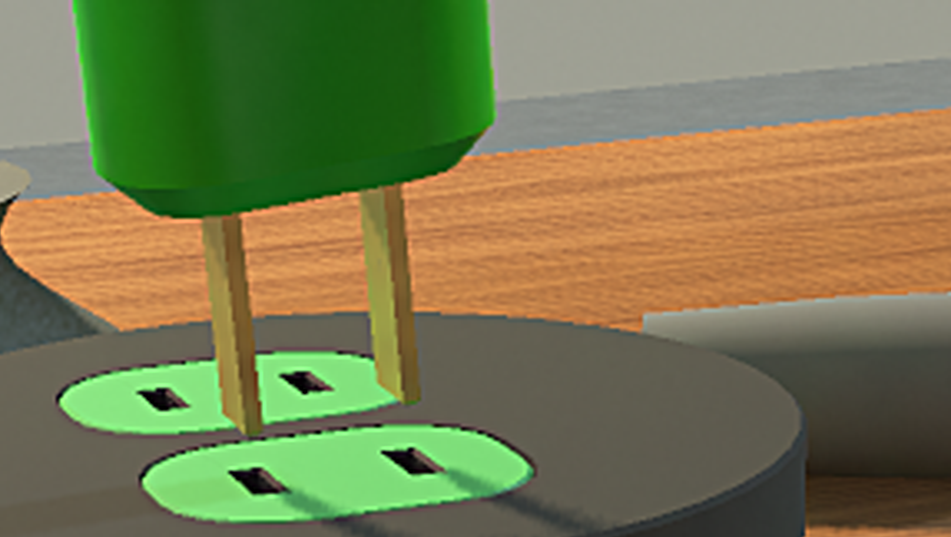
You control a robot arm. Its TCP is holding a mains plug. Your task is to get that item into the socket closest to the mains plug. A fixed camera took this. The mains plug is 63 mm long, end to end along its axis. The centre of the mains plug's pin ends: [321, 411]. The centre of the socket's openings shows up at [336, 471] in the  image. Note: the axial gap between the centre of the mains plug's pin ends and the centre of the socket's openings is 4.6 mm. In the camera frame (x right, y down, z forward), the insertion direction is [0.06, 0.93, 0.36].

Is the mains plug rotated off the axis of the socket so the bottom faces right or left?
right

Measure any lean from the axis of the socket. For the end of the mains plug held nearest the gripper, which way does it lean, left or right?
left

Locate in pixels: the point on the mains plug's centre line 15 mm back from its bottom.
[302, 221]

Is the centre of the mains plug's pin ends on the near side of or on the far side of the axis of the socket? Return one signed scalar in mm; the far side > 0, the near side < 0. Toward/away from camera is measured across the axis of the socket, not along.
+0.9

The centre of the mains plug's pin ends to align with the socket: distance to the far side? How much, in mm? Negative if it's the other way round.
-0.9

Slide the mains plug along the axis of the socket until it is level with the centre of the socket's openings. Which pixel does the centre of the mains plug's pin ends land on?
[323, 468]

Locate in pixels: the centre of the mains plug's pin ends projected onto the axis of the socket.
[334, 413]

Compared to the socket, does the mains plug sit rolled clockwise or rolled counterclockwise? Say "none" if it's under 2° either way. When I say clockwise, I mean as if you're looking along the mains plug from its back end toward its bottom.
none

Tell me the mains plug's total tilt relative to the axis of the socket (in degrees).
4°
